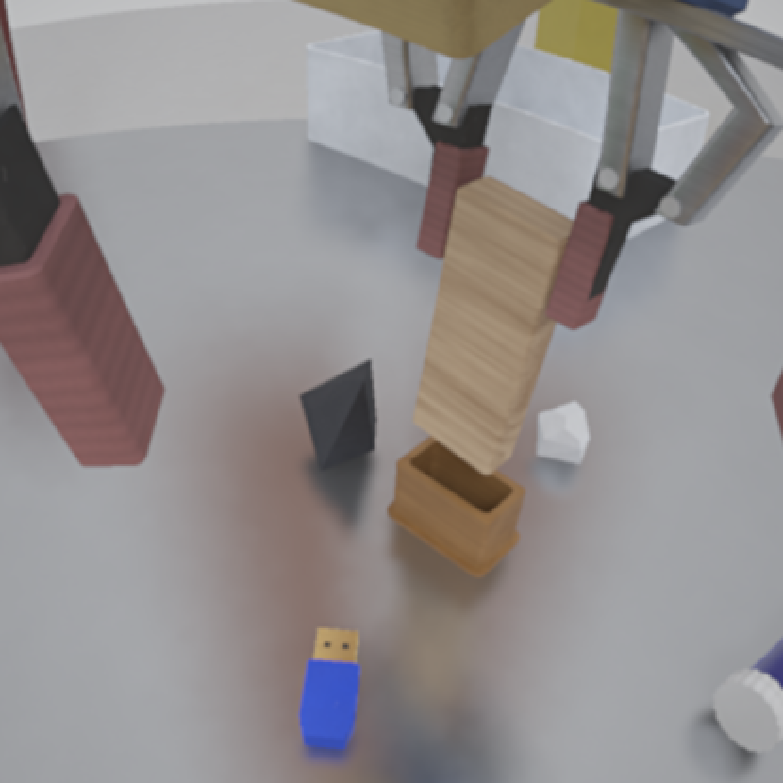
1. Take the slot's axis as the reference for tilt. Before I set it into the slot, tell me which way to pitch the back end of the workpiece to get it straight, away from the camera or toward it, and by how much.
Away from the camera by 3°

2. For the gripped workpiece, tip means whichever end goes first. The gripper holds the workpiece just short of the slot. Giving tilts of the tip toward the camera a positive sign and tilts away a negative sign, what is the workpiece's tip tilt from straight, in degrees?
-3°

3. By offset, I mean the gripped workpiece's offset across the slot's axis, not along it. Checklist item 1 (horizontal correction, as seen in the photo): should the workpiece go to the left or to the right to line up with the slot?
Right

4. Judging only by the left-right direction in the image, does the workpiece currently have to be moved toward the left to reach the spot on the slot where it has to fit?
No

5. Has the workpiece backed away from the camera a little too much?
Yes

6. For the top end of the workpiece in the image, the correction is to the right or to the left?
left

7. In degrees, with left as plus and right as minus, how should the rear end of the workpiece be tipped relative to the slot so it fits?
+5°

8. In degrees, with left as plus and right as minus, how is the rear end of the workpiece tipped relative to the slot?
-5°
